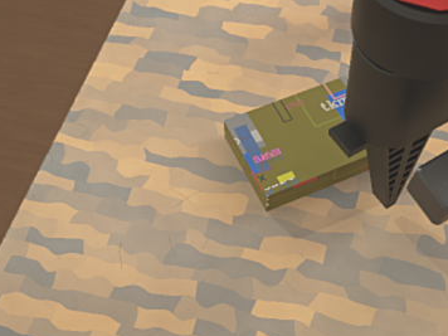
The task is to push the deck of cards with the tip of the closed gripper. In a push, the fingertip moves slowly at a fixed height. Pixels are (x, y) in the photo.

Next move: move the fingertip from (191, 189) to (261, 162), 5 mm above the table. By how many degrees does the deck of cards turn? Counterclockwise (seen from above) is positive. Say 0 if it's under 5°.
0

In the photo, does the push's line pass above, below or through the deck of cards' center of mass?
Through it

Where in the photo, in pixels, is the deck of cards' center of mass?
(307, 140)

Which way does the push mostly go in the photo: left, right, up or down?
right
